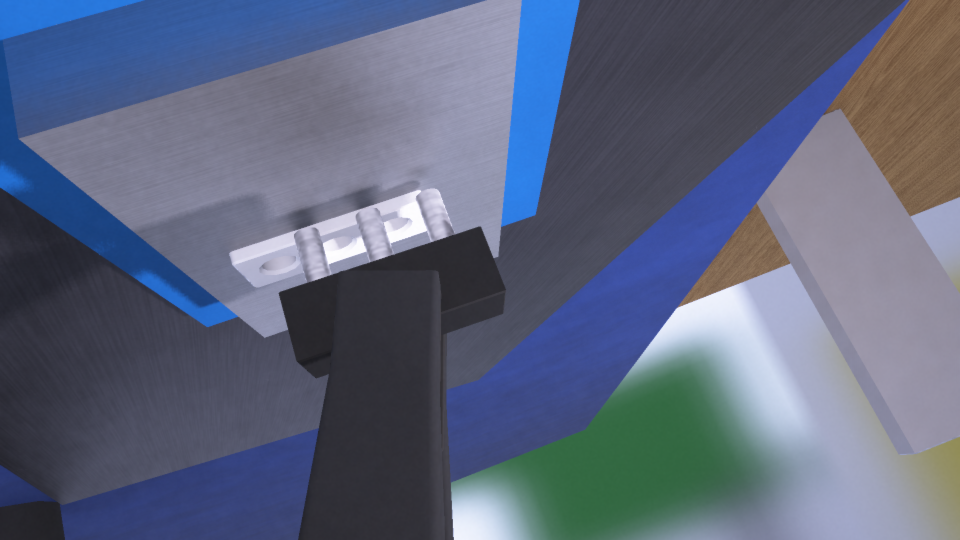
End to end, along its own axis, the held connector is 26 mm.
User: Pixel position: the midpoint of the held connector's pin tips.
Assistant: [367, 214]
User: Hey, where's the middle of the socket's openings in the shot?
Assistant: [337, 246]
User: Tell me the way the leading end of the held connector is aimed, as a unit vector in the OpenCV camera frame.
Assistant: [-0.34, -0.88, 0.34]
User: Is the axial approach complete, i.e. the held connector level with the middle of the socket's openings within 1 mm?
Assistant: yes
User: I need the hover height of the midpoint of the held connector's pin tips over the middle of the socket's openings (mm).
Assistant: 0.4
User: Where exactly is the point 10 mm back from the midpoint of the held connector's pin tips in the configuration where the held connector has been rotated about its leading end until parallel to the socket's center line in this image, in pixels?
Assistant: [383, 260]
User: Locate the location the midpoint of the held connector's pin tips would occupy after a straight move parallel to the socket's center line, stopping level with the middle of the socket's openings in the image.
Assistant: [366, 212]
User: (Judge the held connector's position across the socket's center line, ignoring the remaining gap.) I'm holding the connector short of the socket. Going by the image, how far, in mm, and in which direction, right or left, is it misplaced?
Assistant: 7.5 mm, right
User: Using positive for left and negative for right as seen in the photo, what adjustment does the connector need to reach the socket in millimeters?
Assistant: +7.5 mm
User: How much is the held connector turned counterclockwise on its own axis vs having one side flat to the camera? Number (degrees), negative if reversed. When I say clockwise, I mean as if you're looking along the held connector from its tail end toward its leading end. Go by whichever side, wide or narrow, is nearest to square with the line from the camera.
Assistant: 1
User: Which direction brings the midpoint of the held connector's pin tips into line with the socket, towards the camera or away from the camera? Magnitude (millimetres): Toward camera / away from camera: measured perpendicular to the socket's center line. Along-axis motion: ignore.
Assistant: 10.8 mm away
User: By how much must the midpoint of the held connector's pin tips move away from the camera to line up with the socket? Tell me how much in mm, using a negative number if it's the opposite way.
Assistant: 10.8
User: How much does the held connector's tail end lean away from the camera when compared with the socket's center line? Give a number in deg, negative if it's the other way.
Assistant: -1
